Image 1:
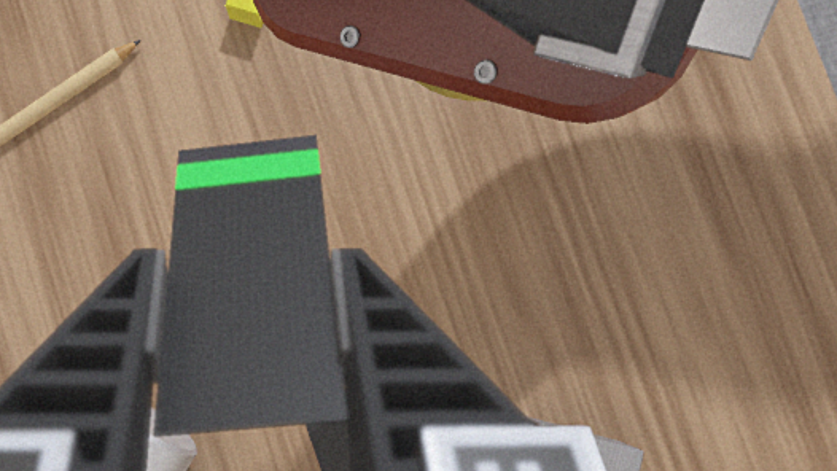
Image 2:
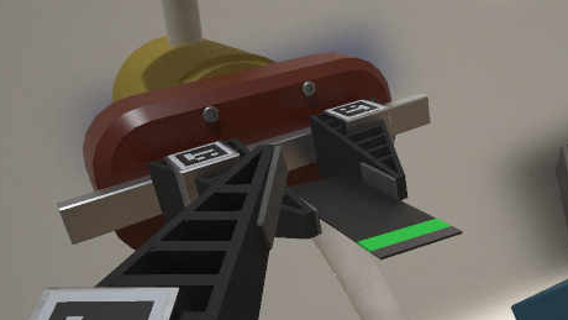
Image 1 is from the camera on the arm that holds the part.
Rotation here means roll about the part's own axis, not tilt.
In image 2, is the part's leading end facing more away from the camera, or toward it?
Toward
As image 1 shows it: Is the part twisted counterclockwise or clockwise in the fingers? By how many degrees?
Counterclockwise, 8.0°
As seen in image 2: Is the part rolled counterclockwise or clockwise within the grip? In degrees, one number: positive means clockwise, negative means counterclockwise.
+8.0
